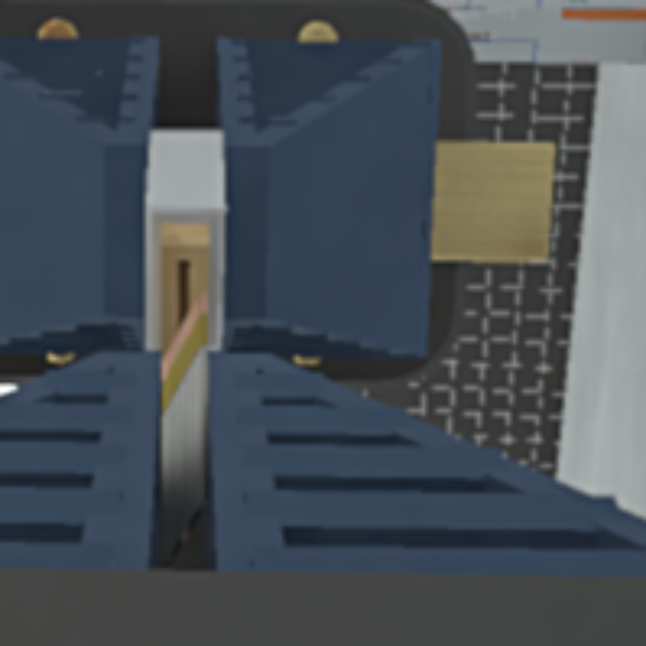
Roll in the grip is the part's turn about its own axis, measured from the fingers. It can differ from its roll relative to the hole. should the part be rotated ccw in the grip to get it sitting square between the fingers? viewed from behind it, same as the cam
yes

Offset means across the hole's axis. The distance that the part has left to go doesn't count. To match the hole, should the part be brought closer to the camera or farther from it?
Farther

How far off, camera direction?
1.9 mm too close to the camera.

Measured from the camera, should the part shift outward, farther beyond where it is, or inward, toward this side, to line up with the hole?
Outward

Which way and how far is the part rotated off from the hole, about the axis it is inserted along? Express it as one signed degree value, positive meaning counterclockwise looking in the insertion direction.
-25°
